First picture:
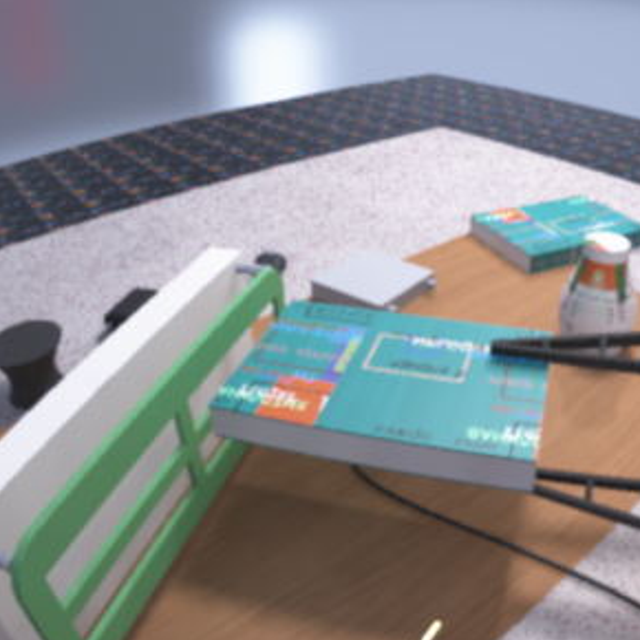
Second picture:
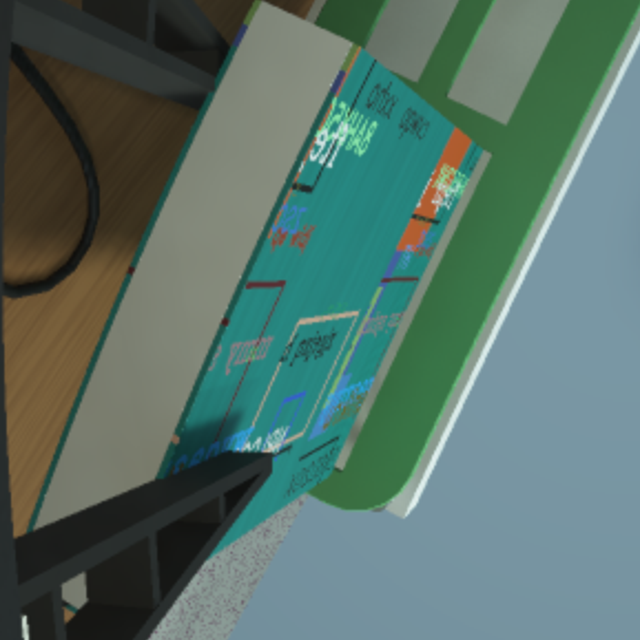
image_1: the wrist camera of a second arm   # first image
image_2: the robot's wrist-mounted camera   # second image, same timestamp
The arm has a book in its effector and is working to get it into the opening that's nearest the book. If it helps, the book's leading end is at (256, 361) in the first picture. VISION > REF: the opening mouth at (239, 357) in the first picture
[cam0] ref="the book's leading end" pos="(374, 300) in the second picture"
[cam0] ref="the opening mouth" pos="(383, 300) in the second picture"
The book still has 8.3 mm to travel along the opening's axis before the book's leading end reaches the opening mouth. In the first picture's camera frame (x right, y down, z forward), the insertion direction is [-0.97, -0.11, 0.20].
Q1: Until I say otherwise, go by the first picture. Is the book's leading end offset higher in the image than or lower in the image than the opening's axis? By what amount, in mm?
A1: 0.3 mm lower
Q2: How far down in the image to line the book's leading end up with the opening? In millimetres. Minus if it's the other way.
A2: -0.3
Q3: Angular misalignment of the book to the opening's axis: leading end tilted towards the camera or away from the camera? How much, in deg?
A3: 0 degrees
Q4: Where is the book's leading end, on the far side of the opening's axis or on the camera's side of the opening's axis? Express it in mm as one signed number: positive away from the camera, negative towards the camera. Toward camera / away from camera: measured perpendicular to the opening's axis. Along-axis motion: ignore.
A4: 0.2
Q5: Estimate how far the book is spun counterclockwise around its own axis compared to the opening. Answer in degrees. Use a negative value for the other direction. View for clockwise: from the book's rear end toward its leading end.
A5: 0
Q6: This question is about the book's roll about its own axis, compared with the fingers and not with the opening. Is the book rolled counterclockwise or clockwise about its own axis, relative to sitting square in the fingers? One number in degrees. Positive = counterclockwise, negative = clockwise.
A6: -26
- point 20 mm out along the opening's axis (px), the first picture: (281, 364)
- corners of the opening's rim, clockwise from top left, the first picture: (276, 295), (280, 325), (195, 432), (188, 399)
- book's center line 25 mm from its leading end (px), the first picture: (310, 370)
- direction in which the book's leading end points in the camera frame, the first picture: [-0.97, -0.11, 0.20]
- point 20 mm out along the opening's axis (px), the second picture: (364, 302)
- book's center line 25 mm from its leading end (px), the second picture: (348, 303)
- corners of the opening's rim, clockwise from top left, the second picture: (430, 124), (492, 153), (341, 473), (281, 442)
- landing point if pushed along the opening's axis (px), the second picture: (382, 299)
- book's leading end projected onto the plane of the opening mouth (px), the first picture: (239, 358)
